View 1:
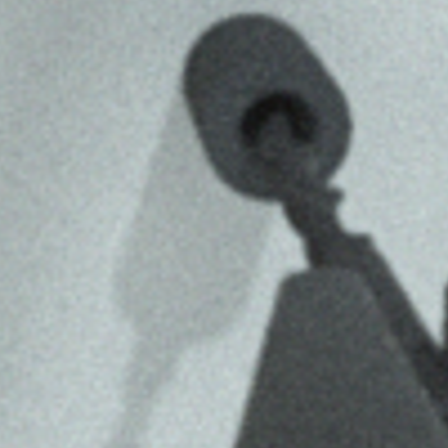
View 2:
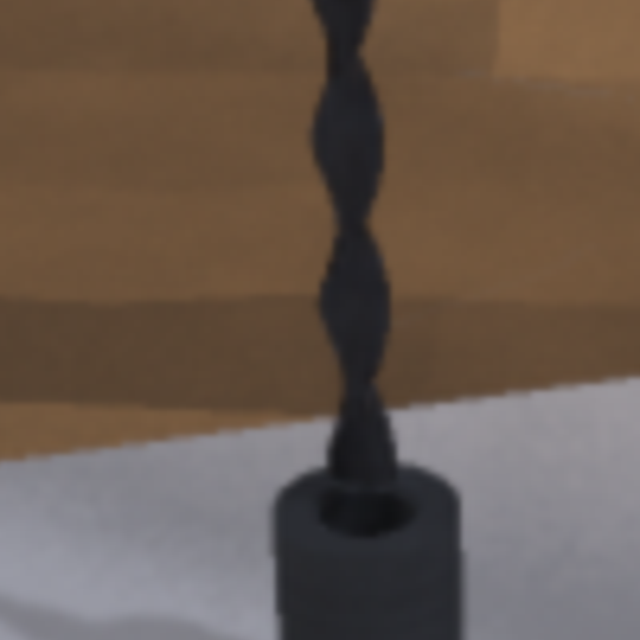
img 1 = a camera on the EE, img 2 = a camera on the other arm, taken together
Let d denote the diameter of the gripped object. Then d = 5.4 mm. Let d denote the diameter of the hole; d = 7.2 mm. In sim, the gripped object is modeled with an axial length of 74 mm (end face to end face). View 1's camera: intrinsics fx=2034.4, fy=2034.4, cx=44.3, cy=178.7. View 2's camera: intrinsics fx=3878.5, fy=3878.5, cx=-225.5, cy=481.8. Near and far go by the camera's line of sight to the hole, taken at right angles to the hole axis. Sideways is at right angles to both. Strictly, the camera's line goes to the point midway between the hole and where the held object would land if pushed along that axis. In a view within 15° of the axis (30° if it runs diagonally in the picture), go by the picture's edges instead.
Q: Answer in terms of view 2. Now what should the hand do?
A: It's lined up and straight, so push it straight in.
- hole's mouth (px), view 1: (277,130)
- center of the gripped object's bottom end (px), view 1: (279,140)
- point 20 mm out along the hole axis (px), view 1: (307,186)
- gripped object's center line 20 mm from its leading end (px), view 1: (310,197)
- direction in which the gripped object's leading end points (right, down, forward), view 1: [-0.02, -0.26, 0.97]
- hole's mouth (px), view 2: (365,508)
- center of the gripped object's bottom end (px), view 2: (361,476)
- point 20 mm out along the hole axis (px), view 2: (356,278)
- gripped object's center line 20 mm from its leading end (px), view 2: (352,244)
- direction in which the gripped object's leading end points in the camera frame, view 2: [0.11, 0.86, 0.50]
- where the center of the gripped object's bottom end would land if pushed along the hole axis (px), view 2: (363,506)
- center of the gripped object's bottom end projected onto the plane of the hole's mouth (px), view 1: (275,133)
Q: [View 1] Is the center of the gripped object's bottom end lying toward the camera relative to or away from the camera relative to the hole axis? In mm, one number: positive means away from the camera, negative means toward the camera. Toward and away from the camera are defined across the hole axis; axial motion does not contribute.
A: 0
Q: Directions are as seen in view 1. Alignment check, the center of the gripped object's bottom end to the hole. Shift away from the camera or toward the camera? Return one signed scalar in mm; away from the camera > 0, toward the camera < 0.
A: 0
